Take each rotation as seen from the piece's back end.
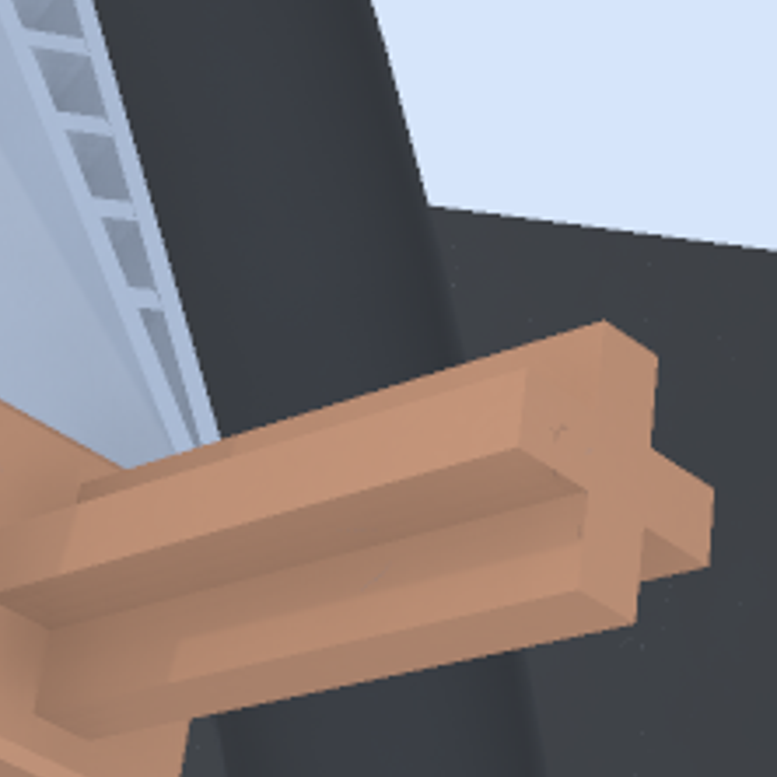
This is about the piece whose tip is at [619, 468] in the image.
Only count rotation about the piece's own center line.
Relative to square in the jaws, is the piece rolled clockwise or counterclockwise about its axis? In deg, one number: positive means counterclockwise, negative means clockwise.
21.6

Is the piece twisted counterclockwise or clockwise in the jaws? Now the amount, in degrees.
counterclockwise, 21.6°
